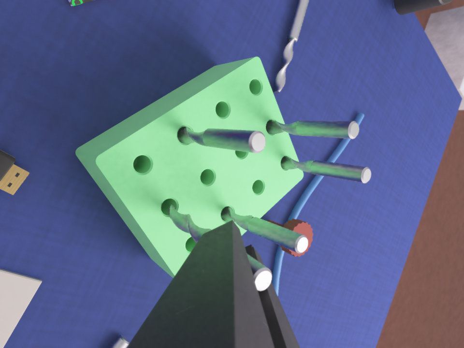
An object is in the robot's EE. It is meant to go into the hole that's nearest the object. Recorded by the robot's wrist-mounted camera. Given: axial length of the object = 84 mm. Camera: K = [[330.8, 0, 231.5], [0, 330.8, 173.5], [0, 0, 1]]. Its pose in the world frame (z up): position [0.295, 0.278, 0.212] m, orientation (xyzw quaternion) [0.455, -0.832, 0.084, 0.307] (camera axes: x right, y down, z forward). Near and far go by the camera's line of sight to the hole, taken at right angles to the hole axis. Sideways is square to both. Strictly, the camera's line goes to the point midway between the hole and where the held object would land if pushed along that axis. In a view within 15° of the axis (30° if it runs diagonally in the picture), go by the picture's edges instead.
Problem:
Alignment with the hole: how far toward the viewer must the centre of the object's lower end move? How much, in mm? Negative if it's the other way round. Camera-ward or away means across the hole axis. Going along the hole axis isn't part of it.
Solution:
2.5
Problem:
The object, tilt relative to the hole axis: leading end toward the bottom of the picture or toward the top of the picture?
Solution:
Up
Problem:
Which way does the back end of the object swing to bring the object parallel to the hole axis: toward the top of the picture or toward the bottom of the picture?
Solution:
Up
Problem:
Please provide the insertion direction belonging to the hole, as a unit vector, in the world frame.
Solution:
[0.00, 0.00, -1.00]
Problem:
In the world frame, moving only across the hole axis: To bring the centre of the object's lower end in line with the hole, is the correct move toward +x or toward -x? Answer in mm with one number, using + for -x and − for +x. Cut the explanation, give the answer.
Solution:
-3.1
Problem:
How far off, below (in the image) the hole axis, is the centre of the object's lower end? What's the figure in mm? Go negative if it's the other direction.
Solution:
1.9
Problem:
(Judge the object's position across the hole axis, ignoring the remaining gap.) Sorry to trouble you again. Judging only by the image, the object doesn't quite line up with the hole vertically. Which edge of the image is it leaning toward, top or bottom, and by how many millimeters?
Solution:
Bottom, 1.9 mm
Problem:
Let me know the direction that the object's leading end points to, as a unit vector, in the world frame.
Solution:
[0.02, -0.08, -1.00]
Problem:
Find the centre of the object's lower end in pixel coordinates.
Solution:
[171, 212]
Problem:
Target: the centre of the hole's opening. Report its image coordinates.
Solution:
[169, 207]
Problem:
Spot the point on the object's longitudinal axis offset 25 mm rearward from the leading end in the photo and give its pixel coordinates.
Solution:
[191, 226]
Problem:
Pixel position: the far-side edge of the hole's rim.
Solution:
[176, 210]
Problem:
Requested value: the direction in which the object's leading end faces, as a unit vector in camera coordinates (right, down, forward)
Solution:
[-0.54, -0.20, 0.82]
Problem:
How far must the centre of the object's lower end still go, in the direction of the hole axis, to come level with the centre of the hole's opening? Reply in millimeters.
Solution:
0.4 mm
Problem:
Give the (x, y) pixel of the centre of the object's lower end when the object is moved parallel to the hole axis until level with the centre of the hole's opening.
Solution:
[171, 211]
